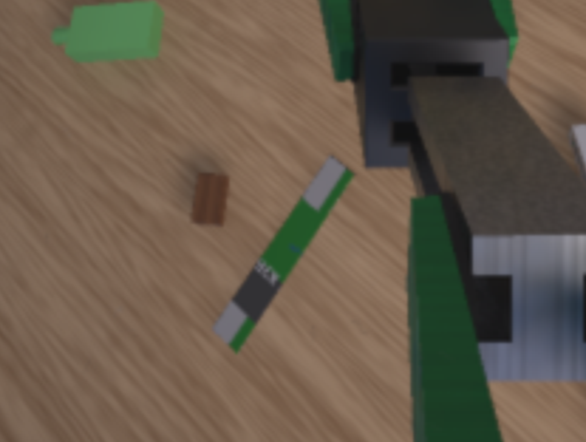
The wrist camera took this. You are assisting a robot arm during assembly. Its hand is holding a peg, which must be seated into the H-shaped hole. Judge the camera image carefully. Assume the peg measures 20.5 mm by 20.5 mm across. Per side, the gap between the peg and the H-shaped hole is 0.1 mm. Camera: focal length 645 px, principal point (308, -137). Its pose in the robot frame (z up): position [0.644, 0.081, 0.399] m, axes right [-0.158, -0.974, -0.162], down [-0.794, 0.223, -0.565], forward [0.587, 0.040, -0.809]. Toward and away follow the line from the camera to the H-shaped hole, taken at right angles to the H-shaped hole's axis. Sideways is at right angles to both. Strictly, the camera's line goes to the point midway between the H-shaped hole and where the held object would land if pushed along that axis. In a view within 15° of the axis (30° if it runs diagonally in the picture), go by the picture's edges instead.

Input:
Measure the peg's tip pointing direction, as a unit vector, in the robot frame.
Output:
[0.62, 0.03, -0.78]
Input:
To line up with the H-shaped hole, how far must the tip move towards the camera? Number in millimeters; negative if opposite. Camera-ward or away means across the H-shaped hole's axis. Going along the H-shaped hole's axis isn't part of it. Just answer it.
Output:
-0.6
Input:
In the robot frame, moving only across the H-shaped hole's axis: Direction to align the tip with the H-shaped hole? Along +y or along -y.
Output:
+y
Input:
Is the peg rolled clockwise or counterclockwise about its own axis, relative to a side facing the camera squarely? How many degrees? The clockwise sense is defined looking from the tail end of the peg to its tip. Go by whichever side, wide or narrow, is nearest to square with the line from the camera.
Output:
clockwise, 26°
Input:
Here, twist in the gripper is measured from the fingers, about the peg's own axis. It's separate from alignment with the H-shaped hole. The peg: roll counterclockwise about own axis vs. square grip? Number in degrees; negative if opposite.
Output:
0
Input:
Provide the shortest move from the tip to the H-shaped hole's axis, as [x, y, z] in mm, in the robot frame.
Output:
[-0.6, 2.4, -0.7]
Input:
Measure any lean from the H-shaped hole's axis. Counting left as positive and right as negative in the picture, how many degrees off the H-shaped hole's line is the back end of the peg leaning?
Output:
-3°
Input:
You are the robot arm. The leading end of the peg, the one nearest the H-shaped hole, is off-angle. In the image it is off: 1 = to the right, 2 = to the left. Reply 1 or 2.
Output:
2
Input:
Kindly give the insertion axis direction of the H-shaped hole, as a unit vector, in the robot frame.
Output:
[0.72, 0.00, -0.69]
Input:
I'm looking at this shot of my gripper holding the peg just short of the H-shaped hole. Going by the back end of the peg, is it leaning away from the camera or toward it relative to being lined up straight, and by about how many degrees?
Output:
Toward the camera, 7°
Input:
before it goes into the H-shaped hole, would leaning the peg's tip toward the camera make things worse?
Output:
no
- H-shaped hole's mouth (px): (436, 105)
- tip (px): (453, 121)
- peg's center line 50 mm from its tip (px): (529, 273)
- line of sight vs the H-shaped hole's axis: 33°
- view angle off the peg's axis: 27°
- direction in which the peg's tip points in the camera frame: [0.00, -0.05, 1.00]
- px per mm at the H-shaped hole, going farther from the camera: 3.8
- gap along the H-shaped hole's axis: 9.0 mm
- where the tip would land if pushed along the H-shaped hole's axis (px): (445, 99)
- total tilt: 8°
